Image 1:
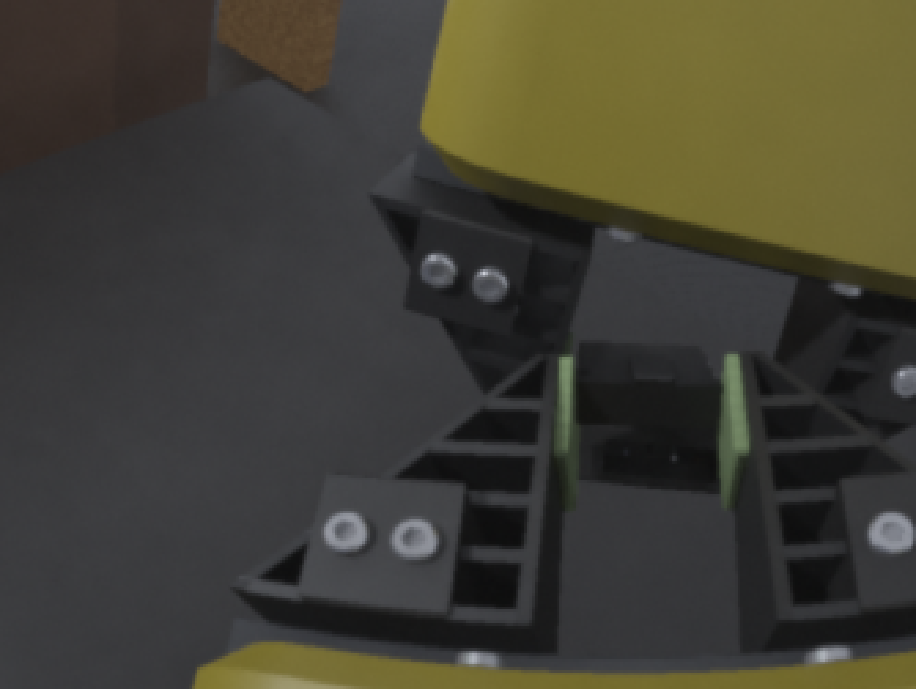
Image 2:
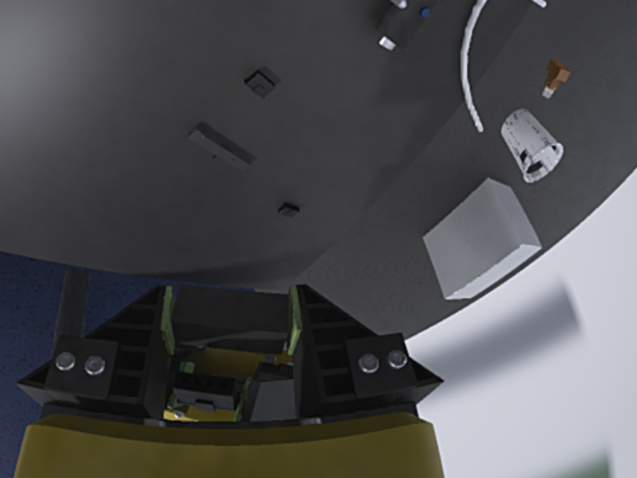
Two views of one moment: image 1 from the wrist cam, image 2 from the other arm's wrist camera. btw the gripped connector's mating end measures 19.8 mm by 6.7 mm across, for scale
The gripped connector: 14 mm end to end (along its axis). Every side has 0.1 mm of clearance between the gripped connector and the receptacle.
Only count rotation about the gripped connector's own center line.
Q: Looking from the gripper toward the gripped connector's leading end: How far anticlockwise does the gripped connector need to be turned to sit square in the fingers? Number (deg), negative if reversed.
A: 6
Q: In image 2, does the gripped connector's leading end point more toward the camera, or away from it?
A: Toward
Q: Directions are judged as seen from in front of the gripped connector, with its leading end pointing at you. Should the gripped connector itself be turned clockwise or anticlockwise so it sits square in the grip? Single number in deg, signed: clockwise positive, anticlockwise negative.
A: 6
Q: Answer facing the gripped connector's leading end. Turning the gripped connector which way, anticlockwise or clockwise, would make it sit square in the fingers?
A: Clockwise
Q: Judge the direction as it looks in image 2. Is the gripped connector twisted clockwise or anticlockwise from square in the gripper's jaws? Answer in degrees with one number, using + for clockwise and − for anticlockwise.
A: -6
